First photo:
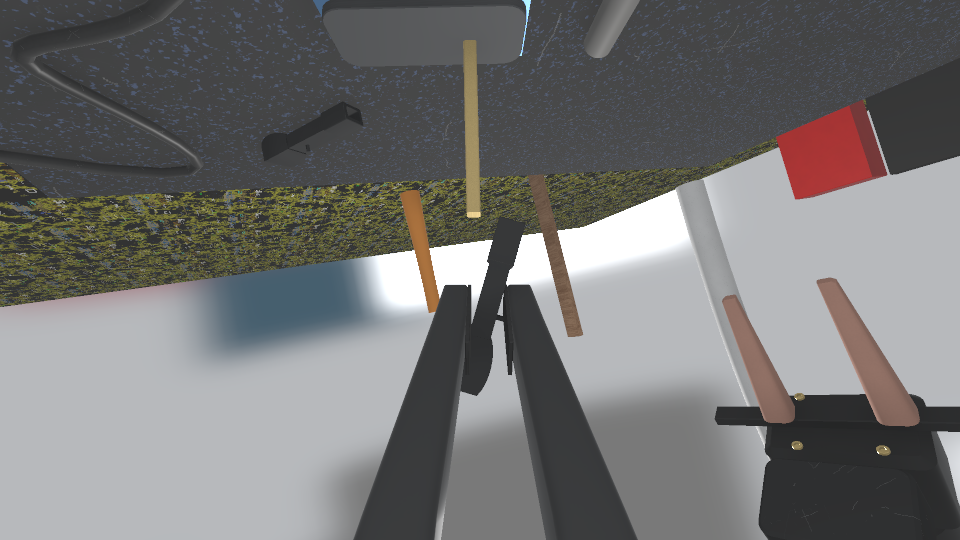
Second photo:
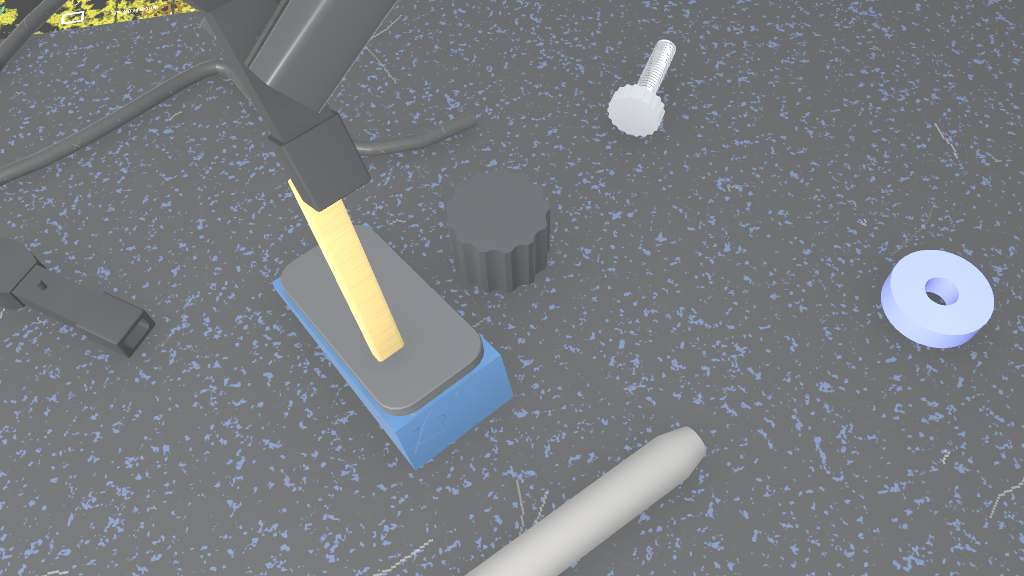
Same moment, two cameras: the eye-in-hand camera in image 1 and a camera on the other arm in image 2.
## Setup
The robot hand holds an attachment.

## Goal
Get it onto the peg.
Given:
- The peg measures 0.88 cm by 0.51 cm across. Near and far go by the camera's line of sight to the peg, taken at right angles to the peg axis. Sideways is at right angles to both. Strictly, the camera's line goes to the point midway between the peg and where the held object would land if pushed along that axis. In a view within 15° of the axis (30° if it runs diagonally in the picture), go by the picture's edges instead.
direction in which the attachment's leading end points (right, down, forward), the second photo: [0.33, 0.76, 0.55]
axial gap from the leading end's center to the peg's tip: 0.39 cm
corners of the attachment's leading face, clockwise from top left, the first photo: (499, 215), (525, 223), (522, 230), (497, 223)
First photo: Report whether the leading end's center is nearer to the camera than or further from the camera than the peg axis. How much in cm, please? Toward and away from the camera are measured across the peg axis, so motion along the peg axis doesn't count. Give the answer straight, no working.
0.06 cm nearer
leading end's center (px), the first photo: (511, 223)
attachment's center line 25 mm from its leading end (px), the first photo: (493, 287)
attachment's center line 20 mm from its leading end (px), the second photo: (292, 107)
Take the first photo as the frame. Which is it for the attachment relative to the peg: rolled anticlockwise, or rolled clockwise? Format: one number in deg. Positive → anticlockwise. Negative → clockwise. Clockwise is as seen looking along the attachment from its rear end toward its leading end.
0
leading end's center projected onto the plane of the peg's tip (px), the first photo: (510, 213)
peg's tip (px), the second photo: (308, 176)
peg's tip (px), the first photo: (473, 214)
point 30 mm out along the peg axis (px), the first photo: (475, 294)
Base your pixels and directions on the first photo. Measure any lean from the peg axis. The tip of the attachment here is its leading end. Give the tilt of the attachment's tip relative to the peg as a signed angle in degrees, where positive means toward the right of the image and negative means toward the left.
+17°
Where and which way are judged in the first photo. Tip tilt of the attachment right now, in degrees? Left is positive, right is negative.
-17°
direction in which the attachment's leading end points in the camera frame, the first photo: [0.27, -0.96, 0.09]
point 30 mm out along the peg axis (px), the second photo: (256, 64)
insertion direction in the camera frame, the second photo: [0.16, 0.63, 0.76]
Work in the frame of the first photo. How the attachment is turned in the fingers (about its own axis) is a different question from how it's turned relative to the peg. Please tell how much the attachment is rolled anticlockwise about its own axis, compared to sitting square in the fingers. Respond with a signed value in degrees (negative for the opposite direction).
0
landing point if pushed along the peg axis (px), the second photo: (343, 203)
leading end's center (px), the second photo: (337, 190)
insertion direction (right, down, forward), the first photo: [-0.02, -1.00, 0.09]
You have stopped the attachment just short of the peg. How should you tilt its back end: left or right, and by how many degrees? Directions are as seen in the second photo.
Right, 4°
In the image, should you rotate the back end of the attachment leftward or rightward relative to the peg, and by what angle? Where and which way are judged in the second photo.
Rightward, 4°
